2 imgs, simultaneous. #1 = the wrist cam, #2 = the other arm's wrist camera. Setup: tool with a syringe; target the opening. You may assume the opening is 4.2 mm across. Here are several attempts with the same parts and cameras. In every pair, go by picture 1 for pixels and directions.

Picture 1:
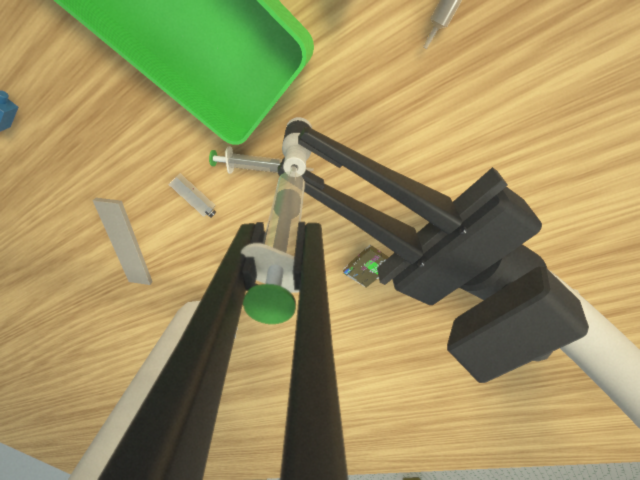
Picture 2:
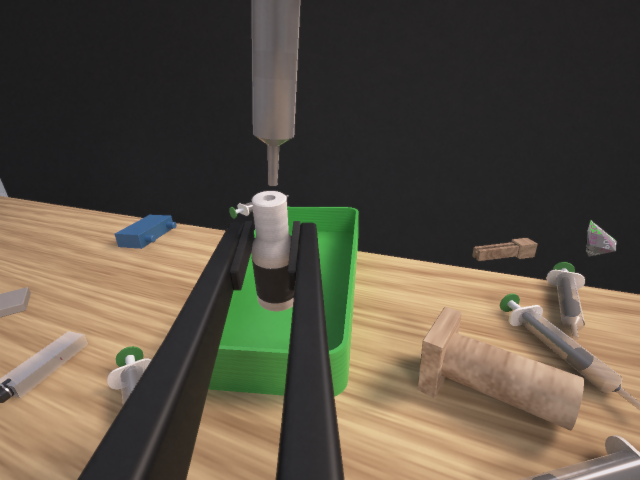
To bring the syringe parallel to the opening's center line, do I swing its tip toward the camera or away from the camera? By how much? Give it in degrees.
Toward, 6°
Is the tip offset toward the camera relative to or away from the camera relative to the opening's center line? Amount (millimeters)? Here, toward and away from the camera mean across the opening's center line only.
Toward, 1.7 mm
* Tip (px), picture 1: (293, 169)
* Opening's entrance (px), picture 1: (294, 167)
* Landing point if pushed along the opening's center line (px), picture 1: (294, 164)

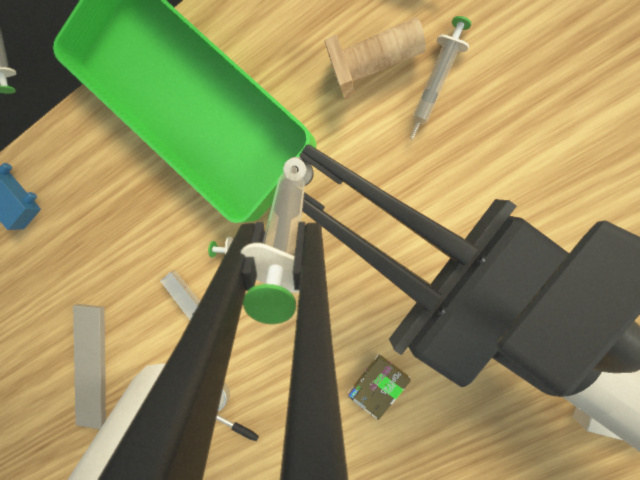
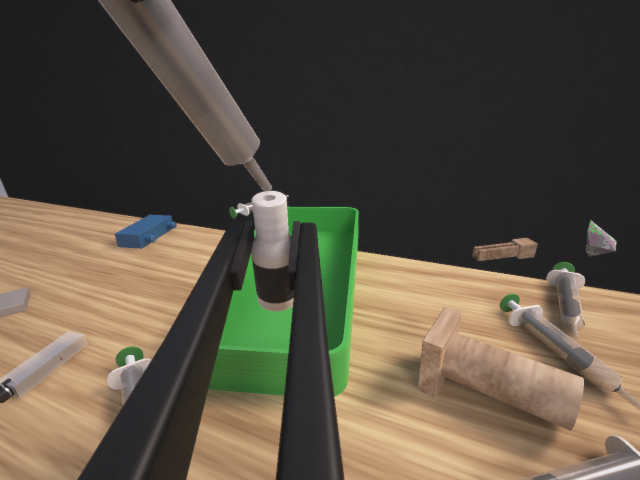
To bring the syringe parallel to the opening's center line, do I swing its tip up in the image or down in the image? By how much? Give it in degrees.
Down, 28°
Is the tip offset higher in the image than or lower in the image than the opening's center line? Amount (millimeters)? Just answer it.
0.0 mm
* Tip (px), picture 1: (293, 169)
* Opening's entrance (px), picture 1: (294, 169)
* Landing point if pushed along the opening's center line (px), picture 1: (294, 169)

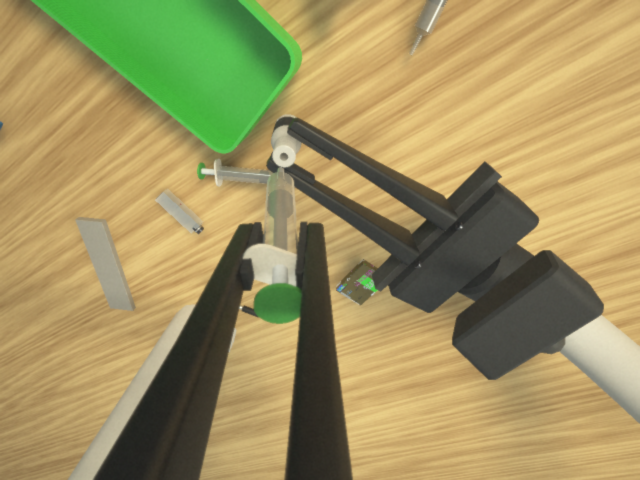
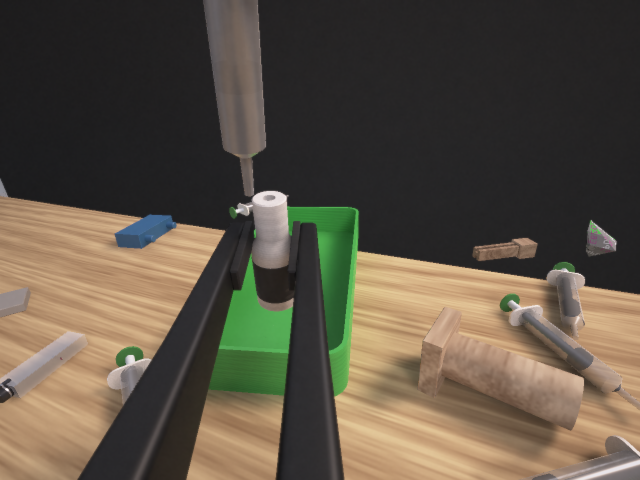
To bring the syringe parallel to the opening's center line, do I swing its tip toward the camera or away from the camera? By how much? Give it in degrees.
Toward, 1°
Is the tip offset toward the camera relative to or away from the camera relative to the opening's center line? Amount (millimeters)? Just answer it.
Away, 5.9 mm
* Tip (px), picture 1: (280, 169)
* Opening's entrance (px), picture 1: (283, 156)
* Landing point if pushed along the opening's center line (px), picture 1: (281, 168)

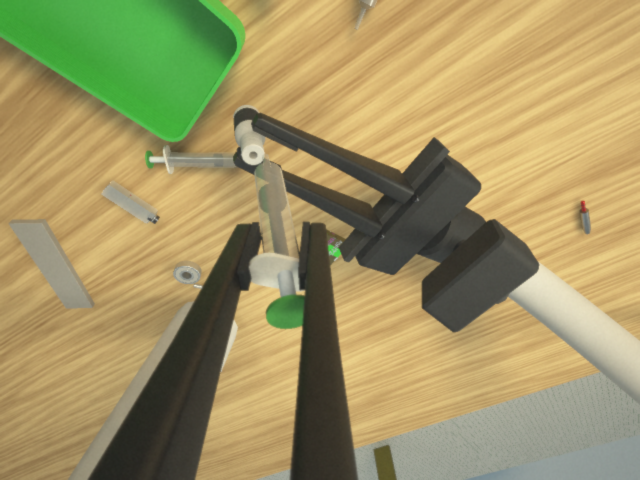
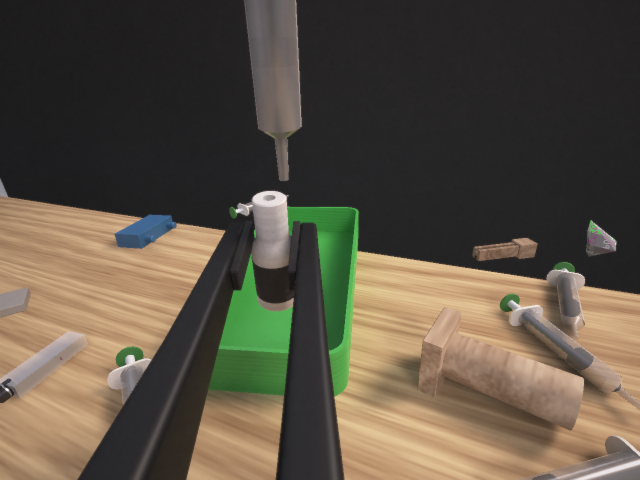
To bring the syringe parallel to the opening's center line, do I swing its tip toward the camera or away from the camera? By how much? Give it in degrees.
0°
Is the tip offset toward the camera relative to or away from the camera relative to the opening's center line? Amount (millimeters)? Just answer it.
Toward, 2.7 mm
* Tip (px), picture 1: (265, 156)
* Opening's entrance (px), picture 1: (253, 155)
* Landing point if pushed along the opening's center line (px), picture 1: (263, 148)

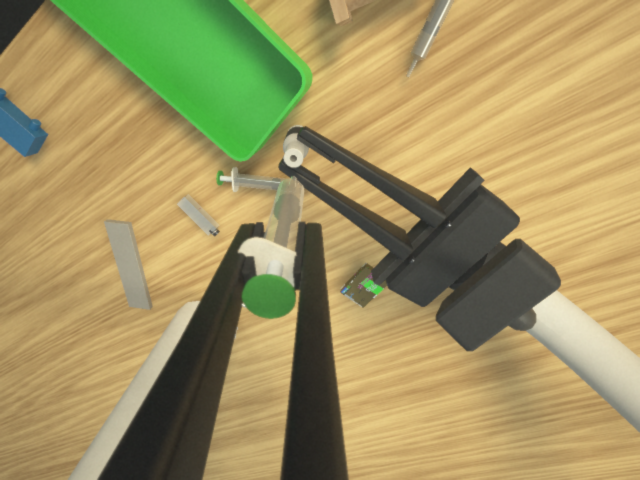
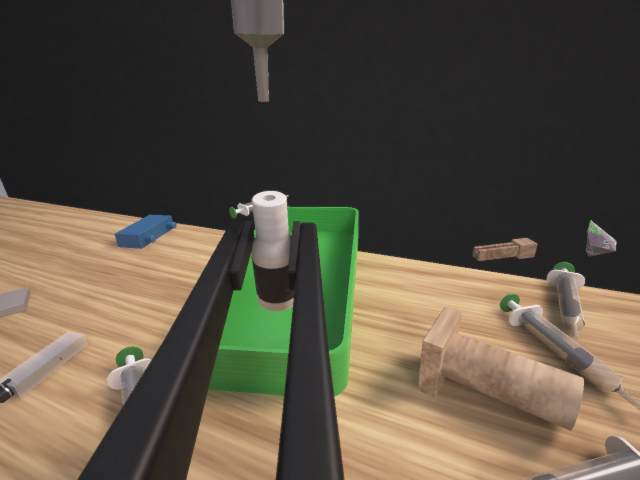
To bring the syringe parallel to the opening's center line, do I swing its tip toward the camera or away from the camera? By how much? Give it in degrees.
Toward, 2°
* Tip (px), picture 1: (293, 178)
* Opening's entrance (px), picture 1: (293, 158)
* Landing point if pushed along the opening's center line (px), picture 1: (297, 158)
